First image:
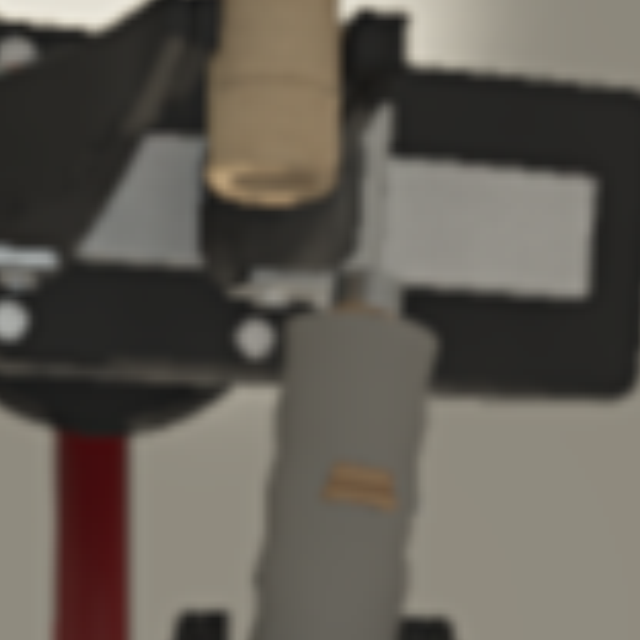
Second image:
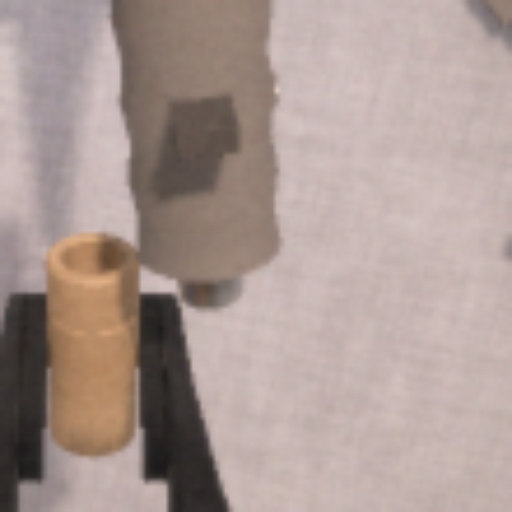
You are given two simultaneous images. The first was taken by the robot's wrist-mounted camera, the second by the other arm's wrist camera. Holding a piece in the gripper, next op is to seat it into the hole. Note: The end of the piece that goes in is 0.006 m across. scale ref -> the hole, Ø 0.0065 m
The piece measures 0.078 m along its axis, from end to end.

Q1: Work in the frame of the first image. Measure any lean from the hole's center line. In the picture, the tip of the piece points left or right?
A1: right
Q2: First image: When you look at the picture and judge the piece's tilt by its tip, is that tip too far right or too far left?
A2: The tip is too far right.
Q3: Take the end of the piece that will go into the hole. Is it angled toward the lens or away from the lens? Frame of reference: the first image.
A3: Away from the lens
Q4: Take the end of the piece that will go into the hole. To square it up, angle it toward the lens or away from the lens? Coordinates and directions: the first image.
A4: Toward the lens
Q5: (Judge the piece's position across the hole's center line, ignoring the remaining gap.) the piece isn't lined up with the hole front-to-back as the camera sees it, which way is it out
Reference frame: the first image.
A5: back, away from the camera
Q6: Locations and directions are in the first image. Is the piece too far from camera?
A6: Yes
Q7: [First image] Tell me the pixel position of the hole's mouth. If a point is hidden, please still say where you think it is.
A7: (271, 184)
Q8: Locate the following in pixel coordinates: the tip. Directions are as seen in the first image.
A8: (367, 280)
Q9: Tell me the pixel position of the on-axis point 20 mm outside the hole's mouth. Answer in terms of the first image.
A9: (265, 445)
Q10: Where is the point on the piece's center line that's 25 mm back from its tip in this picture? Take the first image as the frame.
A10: (332, 566)
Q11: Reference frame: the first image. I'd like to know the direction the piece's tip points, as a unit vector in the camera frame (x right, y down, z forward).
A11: [0.12, -0.99, 0.12]
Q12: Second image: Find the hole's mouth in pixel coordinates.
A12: (93, 255)
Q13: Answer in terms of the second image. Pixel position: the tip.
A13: (211, 293)
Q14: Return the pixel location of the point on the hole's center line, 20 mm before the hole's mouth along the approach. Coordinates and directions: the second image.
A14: (93, 73)
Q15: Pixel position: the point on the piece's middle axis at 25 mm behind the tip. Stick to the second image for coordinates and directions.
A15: (191, 28)
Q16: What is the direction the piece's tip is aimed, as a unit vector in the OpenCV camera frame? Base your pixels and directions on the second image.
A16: [0.12, 0.85, 0.52]
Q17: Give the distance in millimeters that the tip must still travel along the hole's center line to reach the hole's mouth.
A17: 4 mm
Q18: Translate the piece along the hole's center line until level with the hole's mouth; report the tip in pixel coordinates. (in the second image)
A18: (209, 325)
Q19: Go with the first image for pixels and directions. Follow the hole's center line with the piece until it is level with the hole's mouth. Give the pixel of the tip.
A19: (368, 238)
